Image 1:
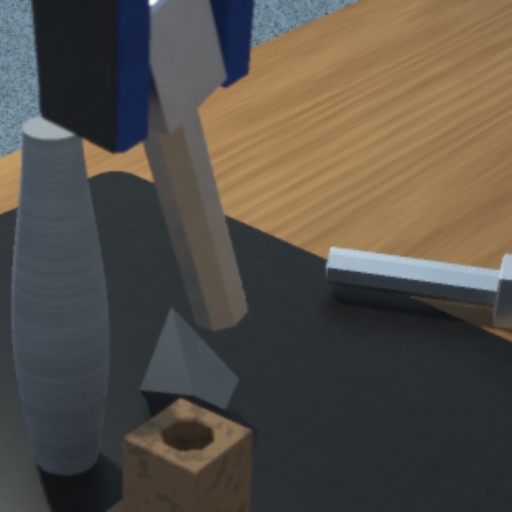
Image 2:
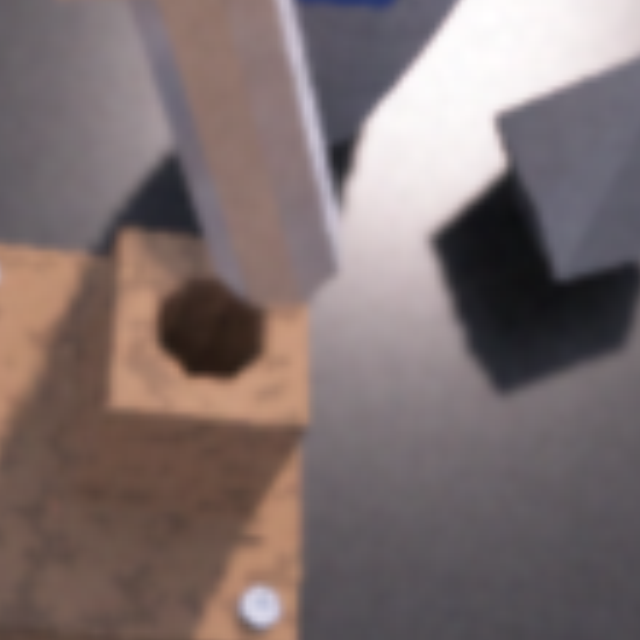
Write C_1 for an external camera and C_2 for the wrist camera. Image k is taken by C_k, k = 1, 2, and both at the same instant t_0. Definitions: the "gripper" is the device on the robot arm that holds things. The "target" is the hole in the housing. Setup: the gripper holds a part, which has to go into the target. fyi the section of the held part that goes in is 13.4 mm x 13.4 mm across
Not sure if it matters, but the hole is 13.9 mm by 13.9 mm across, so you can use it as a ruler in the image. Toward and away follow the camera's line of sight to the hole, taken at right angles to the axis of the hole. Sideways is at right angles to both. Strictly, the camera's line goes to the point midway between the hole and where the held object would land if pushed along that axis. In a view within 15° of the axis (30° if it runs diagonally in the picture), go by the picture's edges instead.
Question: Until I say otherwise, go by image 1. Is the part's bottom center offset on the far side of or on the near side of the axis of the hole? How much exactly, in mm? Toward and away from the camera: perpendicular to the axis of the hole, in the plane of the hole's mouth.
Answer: 5.7 mm to the near side

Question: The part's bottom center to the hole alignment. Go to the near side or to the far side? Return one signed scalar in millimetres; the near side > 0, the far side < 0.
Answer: -5.7

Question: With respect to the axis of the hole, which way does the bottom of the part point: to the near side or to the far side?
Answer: far side

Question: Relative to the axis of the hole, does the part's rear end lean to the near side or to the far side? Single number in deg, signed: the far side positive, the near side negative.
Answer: -15

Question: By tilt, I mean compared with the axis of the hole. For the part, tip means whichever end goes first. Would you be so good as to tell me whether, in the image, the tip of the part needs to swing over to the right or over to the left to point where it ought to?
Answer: It needs to swing 12° over to the left.

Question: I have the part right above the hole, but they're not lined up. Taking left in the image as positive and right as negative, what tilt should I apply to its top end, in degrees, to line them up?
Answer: -12°
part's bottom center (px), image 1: (220, 311)
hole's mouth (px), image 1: (188, 433)
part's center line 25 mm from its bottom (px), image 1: (200, 237)
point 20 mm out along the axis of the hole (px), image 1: (189, 371)
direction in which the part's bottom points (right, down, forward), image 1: [0.20, 0.62, 0.76]
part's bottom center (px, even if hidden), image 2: (279, 253)
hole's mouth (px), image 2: (212, 326)
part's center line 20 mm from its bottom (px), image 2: (255, 163)
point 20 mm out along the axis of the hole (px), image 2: (243, 260)
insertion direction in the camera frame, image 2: [-0.18, 0.46, 0.87]
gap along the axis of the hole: 41.7 mm
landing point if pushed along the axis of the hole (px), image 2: (210, 395)
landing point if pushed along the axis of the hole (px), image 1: (216, 446)
